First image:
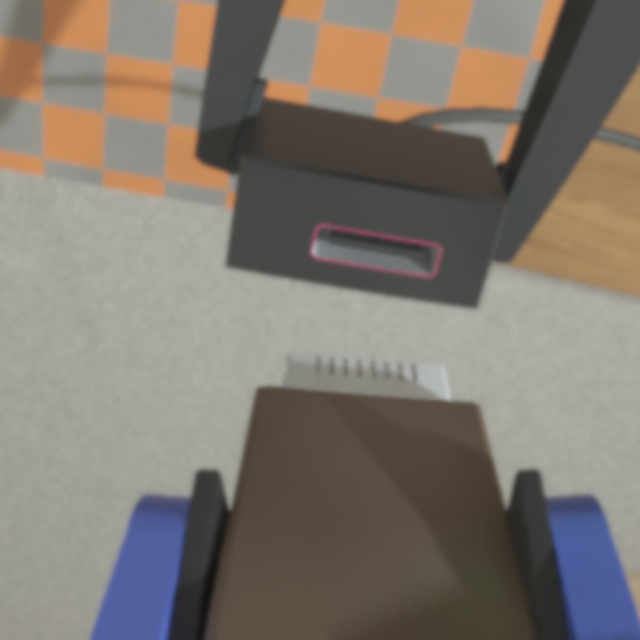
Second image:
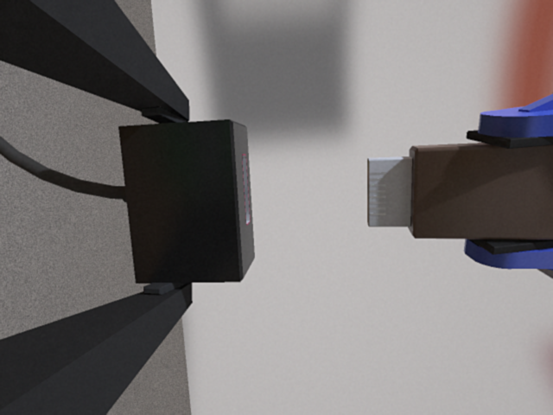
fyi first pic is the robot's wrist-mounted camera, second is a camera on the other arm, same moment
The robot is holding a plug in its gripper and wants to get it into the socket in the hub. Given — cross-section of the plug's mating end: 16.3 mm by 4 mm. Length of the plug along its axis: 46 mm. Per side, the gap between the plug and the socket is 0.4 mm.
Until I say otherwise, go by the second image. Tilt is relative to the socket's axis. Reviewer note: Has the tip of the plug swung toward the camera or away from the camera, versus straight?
The tip has swung 5° away from the camera.
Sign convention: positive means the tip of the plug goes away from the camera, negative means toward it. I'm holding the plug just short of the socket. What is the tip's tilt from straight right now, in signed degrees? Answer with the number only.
5
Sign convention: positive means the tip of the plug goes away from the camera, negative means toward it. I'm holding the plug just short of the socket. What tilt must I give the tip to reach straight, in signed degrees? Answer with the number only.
-5
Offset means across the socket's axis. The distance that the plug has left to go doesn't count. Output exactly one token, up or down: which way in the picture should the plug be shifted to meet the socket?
up
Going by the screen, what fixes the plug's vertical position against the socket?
Bring it higher
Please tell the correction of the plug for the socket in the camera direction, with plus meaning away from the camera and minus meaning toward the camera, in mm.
+1 mm
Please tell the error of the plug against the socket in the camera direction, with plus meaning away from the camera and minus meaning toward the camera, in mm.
-1 mm
